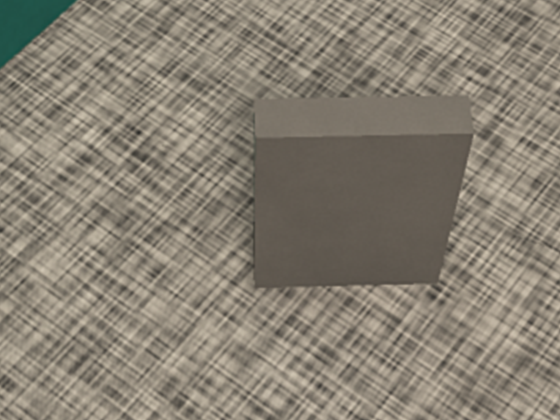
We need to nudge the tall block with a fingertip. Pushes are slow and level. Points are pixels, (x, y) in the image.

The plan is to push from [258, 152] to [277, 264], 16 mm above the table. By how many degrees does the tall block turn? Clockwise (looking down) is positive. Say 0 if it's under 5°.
-32
